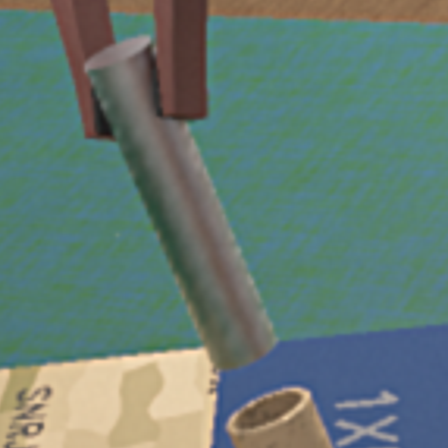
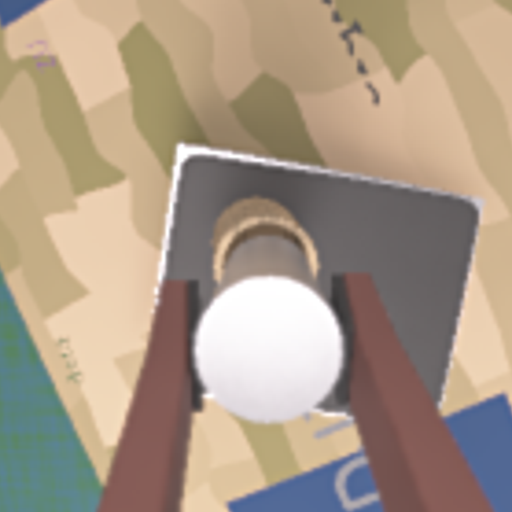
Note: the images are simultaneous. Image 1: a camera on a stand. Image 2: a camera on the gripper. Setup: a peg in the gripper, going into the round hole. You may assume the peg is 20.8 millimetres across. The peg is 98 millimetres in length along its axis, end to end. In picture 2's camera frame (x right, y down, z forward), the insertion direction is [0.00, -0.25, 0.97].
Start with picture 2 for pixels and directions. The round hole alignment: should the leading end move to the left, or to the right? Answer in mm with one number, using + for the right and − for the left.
0.8
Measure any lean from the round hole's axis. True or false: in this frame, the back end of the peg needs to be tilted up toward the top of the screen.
False
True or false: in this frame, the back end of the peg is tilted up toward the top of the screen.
True
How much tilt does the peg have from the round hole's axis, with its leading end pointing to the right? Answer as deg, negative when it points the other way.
4
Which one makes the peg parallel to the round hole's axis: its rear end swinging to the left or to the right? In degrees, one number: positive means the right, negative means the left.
4
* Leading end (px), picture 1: (244,351)
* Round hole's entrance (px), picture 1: (267,410)
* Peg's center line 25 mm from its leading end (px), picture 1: (212,276)
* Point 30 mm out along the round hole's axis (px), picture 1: (228,318)
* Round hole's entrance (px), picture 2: (266,267)
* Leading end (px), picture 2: (267,278)
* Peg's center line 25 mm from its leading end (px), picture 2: (268,291)
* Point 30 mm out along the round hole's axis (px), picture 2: (274,287)
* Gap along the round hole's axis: 19.3 mm
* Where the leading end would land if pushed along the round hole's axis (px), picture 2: (263,266)
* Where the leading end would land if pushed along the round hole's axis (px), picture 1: (269,410)
